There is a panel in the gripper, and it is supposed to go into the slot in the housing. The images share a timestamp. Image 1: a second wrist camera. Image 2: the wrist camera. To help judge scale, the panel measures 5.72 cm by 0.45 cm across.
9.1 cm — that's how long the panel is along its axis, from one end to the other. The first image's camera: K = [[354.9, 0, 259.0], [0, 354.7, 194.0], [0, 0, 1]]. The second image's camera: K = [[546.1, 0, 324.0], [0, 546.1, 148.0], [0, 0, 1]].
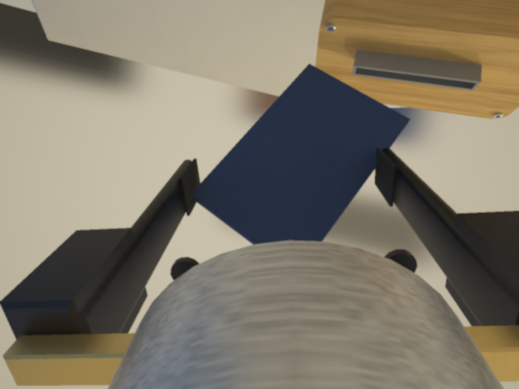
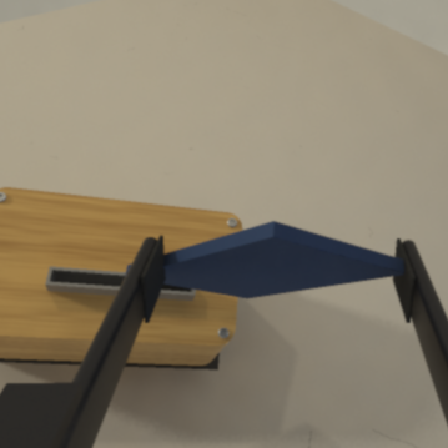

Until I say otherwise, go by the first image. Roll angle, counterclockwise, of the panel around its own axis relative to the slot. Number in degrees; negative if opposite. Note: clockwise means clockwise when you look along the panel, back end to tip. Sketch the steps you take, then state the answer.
Across its tip, its midline runs from [308, 66] to [408, 121]
Matched to the slot, that would run from [308, 66] to [408, 121]
So it's rolled about 0°
Final answer: 0
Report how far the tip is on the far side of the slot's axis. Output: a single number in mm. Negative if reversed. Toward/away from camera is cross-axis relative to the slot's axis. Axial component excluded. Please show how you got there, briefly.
The first image: tip at [356, 92], slot at [413, 78]
The second image: tip at [191, 283], slot at [124, 281]
Let g be the gap along the axis, d the offset away from the first image's camera, and s the offset to the right in the first image
s ≈ -25.9 mm
In the first image it looks 6.4 mm out along the axis: 0.81 g + 0.59 d + 0.05 s = 6.4
In the second image it looks -2.1 mm out along the axis: 0.27 g + 0.96 d - 0.03 s = -2.1
Solving: g = 14.7 mm, d = -7.1 mm
Final answer: -7.1
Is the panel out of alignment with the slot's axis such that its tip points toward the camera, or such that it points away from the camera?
Away
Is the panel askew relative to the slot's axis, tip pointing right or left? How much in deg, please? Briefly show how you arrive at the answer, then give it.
Tip at [356, 92]
50 mm back along its center line: [298, 164]
If it were straight, that would be at [341, 187]
The difference has a component of 44.1 px left
At about 2.2 px/mm, that's 44.1 / 2.2 = 20.0 mm
Its back end leans asin(20.0 / 50) = 24° that way, so its tip points right
Final answer: Right, 24°
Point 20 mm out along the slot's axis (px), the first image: [409, 113]
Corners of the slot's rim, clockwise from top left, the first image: [356, 67], [476, 83], [471, 89], [354, 73]
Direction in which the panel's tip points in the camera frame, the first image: [0.61, -0.74, 0.29]
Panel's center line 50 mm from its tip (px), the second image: [264, 267]
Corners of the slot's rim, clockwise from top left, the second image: [52, 269], [193, 280], [192, 292], [49, 281]
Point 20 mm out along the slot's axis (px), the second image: [124, 267]
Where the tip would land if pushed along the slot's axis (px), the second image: [187, 292]
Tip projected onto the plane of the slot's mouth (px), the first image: [360, 67]
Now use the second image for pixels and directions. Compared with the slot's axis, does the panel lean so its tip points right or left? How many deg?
Left, 25°
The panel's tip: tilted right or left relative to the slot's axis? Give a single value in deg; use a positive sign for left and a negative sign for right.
25
